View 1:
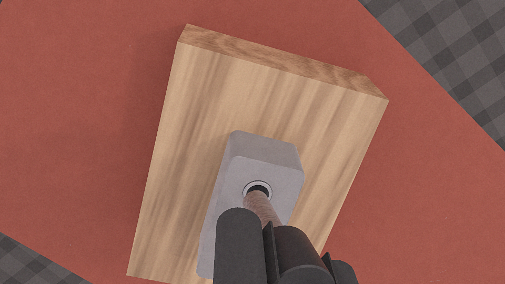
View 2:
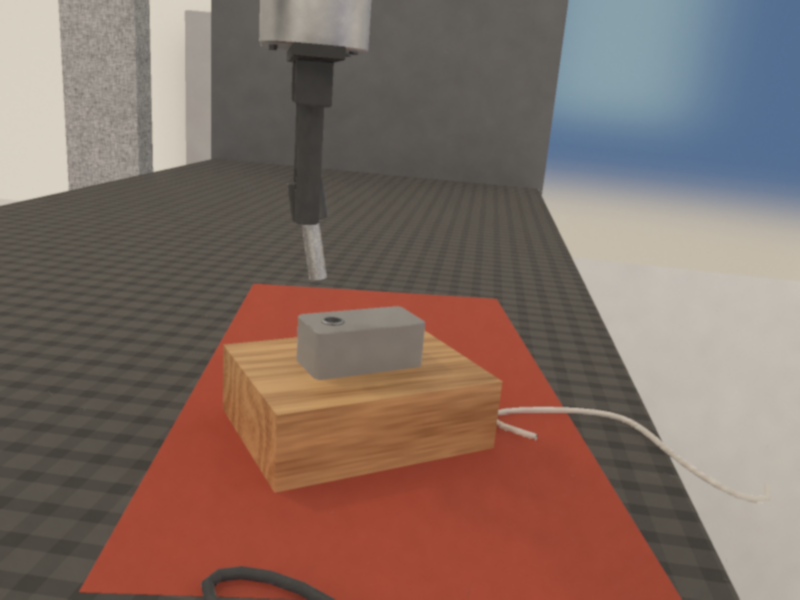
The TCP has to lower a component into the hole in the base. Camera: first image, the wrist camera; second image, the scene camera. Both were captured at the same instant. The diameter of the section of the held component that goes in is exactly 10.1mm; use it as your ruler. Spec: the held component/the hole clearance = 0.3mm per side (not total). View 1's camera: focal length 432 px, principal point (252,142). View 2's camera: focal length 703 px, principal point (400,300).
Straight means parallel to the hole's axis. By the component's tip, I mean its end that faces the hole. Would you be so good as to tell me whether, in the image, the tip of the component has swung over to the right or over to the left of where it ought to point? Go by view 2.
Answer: It has swung 11° over to the right.
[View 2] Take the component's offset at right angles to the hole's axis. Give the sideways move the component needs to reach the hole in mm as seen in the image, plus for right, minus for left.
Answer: +9.9 mm
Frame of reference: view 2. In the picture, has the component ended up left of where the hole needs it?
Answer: Yes
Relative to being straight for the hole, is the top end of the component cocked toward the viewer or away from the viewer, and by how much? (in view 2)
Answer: Away from the viewer, 5°
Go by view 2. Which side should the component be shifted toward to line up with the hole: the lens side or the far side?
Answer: the far side
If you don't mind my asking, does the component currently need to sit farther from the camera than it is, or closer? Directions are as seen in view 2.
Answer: farther
